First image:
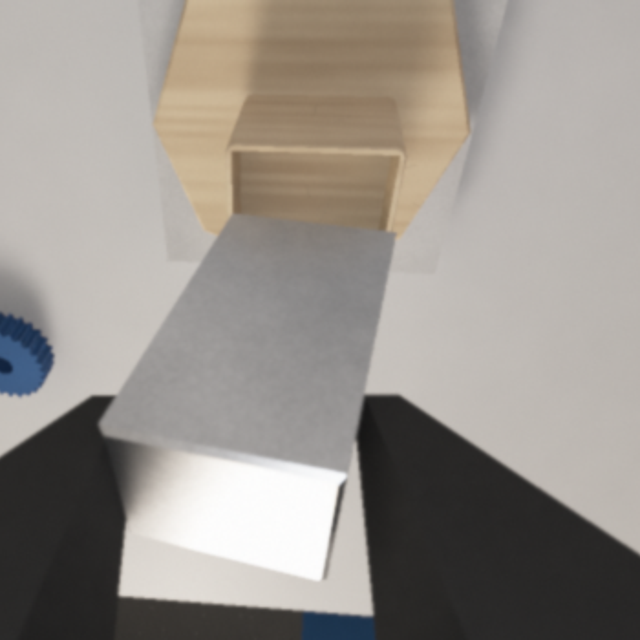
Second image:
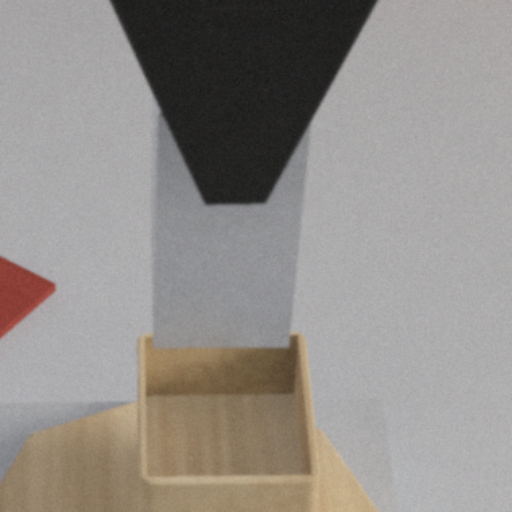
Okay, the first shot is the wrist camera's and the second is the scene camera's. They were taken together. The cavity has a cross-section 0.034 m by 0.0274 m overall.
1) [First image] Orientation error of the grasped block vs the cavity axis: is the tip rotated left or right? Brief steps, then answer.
Tip at (308, 276)
50 mm back along its center line: (230, 483)
If it were straight, that would be at (290, 489)
The difference has a component of 61.5 px left
At about 7.97 px/mm, that's 61.5 / 7.97 = 7.7 mm
Its rear end leans asin(7.7 / 50) = 9° that way, so its tip points right
Final answer: right
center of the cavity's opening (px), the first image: (309, 218)
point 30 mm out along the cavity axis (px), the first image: (302, 293)
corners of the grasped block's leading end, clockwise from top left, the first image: (238, 216), (391, 234), (372, 332), (239, 312)
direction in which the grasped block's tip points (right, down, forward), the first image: [0.28, -0.71, 0.65]
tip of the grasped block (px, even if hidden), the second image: (217, 282)
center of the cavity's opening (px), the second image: (225, 403)
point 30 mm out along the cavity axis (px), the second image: (229, 272)
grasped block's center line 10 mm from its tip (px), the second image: (219, 243)
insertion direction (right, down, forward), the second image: [0.01, 0.77, 0.64]
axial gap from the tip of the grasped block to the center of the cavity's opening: 27.1 mm
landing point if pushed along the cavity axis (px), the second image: (214, 400)
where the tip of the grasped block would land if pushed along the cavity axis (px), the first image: (313, 211)
